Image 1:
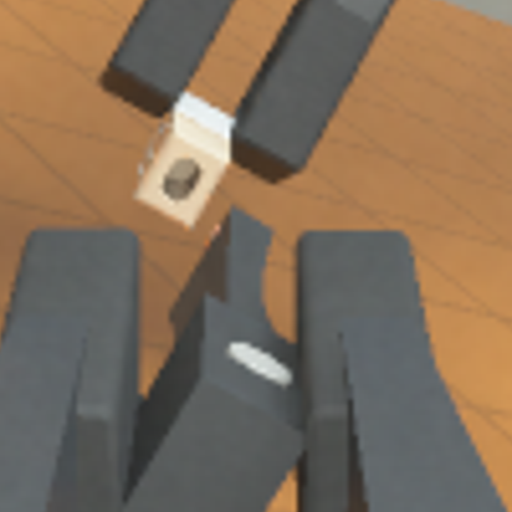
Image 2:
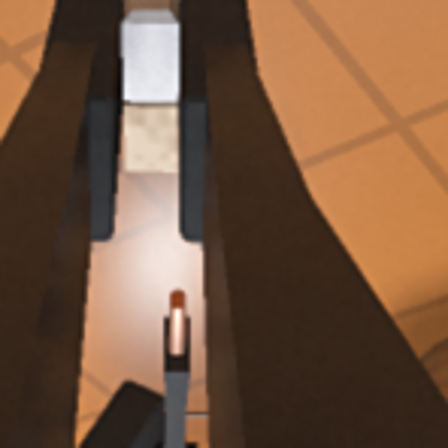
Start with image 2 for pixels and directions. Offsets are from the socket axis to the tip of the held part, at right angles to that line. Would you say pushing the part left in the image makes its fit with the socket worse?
No
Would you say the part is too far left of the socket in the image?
No
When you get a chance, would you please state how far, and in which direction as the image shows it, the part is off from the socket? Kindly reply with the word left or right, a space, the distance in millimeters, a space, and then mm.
right 3 mm
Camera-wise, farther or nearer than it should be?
Nearer
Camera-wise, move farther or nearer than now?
Farther
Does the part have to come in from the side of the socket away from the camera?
No
